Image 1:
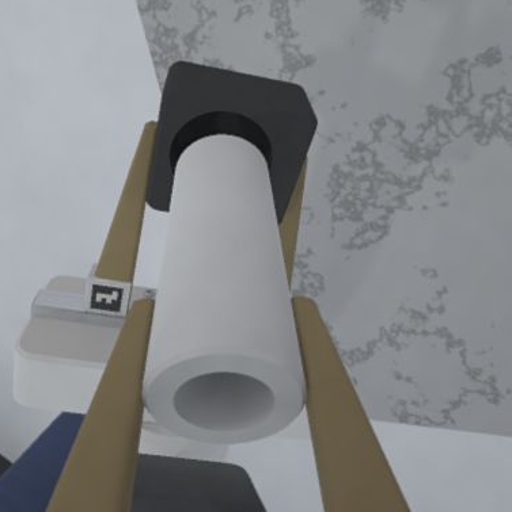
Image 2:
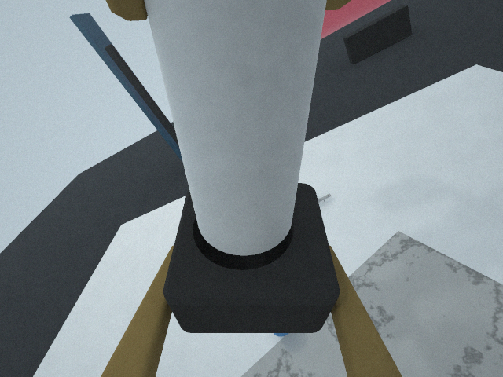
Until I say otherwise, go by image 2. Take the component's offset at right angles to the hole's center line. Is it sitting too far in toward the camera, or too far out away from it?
Too far in toward the camera
